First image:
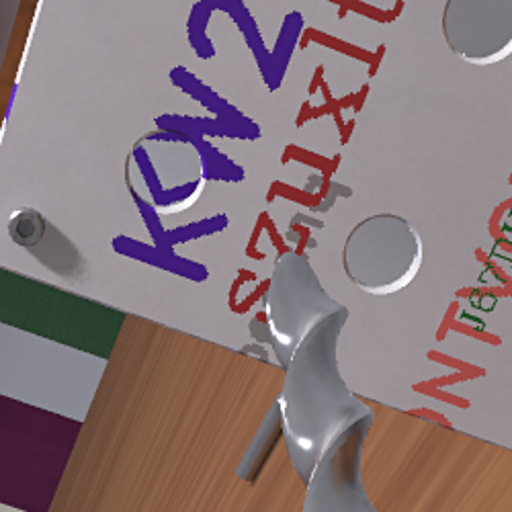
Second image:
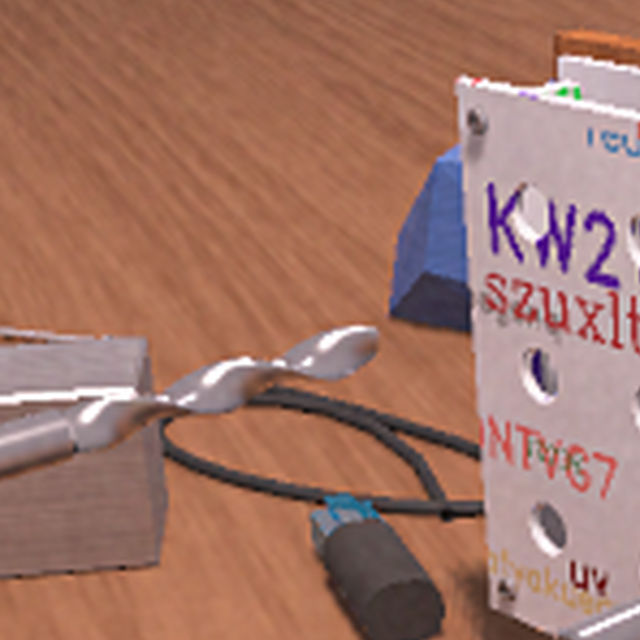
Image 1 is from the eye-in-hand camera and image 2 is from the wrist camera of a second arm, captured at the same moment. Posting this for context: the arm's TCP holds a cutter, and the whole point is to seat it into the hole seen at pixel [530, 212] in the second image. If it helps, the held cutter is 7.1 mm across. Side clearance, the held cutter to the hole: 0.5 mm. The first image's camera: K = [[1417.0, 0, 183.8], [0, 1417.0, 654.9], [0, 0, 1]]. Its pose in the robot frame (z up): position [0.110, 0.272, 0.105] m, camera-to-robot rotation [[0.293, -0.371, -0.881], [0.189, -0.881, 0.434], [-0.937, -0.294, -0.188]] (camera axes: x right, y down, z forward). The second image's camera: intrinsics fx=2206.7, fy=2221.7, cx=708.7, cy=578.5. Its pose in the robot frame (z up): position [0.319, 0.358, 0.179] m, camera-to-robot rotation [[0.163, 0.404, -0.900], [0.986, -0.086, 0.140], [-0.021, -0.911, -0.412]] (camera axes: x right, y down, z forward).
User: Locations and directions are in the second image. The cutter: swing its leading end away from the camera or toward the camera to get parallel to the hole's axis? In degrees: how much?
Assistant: Away, 9°
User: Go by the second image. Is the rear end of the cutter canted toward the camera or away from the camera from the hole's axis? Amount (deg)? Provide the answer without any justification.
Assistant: Away, 9°
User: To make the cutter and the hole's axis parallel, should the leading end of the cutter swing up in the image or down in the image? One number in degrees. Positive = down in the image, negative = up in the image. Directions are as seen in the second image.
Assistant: 0
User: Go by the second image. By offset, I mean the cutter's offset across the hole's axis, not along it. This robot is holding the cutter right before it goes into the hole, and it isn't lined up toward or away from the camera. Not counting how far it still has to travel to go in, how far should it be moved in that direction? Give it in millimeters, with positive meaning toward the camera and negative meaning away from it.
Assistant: +4 mm
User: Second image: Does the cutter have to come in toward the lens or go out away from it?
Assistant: in
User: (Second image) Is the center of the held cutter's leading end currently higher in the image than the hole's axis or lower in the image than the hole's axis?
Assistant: Lower
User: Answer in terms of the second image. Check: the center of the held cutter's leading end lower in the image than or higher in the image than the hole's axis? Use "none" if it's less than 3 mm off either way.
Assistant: Lower
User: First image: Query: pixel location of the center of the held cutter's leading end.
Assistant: (301, 285)
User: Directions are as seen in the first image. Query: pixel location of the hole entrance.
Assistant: (165, 171)
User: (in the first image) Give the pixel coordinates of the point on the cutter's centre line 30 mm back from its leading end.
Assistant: (335, 458)
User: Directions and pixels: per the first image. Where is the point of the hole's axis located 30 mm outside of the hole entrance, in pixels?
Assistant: (167, 240)
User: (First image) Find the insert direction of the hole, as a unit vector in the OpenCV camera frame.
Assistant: [-0.02, -0.50, 0.87]
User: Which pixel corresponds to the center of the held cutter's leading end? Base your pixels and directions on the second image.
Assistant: (371, 343)
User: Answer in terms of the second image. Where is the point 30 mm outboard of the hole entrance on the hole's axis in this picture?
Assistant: (369, 255)
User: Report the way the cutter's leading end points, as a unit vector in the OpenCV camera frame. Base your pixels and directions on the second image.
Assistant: [0.80, -0.31, 0.52]
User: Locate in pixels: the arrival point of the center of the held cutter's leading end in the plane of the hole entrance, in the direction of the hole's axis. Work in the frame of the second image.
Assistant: (537, 294)
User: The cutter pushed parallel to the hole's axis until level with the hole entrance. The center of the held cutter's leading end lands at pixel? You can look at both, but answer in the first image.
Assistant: (275, 206)
